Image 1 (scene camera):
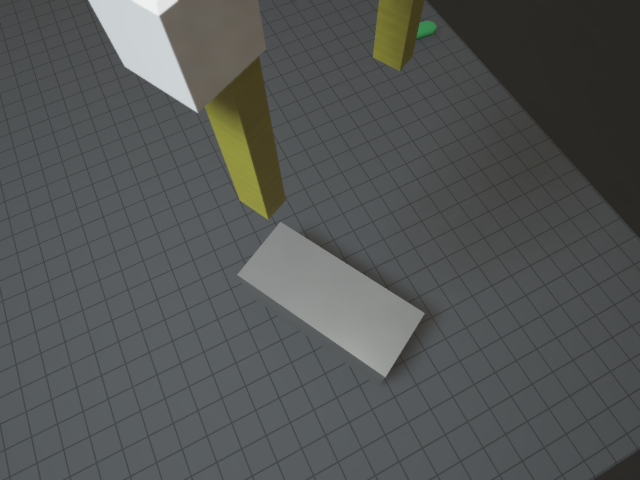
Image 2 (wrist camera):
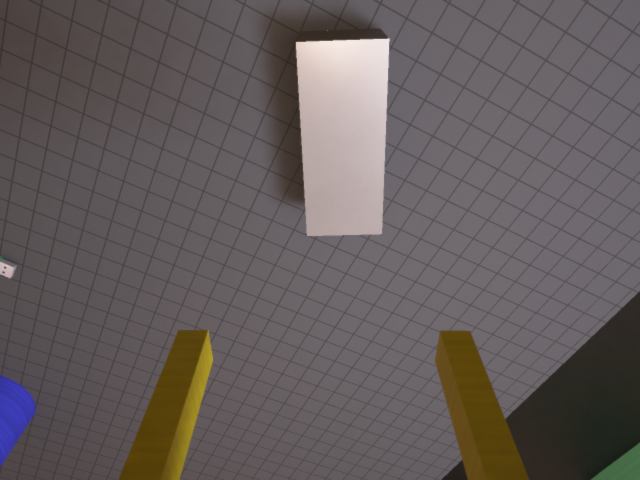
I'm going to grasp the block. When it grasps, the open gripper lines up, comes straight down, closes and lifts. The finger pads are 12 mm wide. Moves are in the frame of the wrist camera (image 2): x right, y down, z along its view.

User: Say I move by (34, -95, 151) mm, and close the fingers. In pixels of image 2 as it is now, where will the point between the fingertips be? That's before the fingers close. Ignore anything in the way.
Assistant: (376, 137)

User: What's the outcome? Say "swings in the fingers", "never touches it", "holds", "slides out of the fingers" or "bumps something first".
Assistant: bumps something first
